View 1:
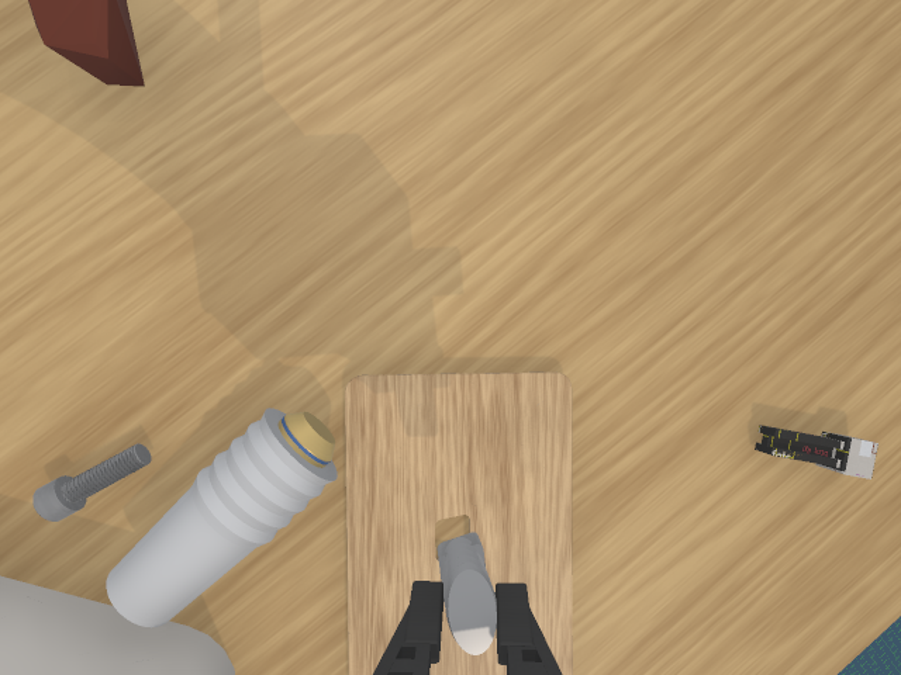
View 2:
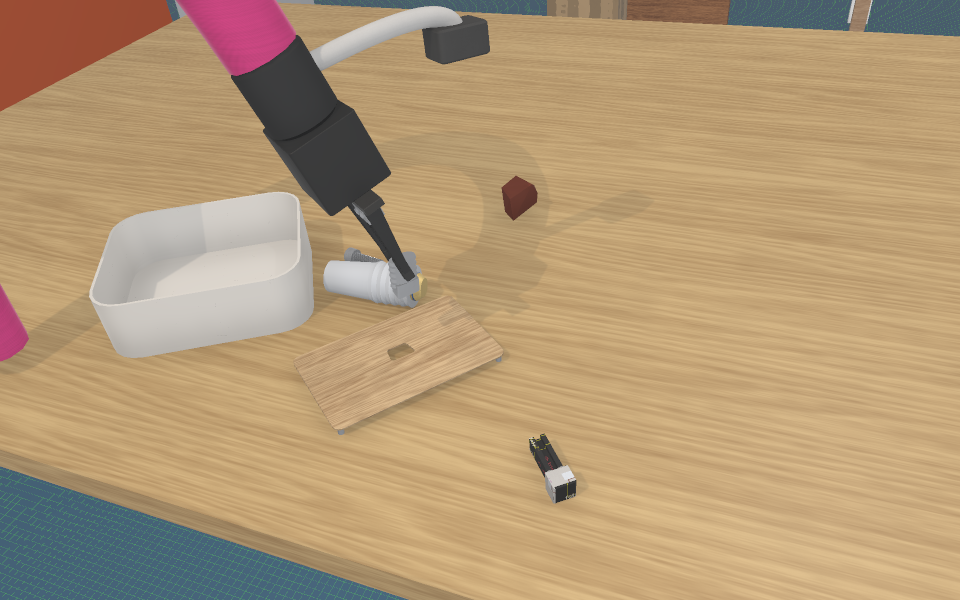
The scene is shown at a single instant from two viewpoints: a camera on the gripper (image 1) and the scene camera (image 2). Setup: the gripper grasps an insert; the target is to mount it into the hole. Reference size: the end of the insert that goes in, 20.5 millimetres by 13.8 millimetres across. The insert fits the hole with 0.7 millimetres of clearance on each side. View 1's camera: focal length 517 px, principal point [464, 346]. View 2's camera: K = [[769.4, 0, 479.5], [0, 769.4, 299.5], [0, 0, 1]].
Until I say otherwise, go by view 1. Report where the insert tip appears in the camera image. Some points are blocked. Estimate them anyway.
[460, 565]
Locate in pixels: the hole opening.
[452, 540]
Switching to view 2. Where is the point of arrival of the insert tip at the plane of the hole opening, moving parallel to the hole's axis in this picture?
[413, 343]
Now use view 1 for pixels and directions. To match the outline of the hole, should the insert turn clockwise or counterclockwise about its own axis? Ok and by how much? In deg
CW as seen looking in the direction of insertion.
6° clockwise
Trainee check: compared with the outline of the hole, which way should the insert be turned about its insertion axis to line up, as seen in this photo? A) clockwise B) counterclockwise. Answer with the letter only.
A
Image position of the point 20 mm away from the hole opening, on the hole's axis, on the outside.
[457, 560]
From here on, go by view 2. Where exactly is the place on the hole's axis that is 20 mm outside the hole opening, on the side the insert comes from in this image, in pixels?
[396, 333]
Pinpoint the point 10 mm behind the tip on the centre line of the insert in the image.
[404, 281]
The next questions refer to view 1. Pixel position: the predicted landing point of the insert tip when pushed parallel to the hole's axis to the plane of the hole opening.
[447, 507]
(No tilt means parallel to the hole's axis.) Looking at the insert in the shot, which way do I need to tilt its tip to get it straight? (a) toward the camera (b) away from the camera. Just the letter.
a
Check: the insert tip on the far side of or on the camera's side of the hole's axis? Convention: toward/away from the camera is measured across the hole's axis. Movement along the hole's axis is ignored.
camera's side
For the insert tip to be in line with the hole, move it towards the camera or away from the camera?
away
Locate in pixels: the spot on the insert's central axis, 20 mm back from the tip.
[467, 591]
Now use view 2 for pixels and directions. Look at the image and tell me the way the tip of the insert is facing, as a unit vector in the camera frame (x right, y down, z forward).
[0.02, 0.81, 0.59]
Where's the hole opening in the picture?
[399, 351]
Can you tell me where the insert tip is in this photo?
[405, 291]
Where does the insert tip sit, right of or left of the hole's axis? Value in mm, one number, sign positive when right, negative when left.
12.7
